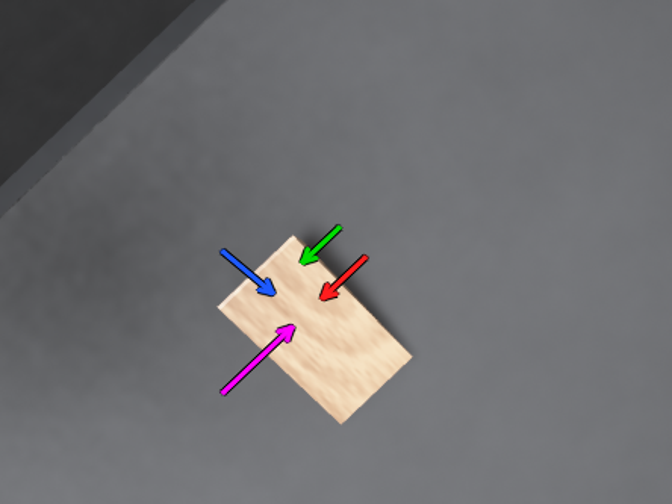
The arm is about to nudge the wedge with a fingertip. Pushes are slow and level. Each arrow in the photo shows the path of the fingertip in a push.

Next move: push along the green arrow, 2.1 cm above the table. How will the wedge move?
It slides, and turns counterclockwise by about 20° (seen from above).
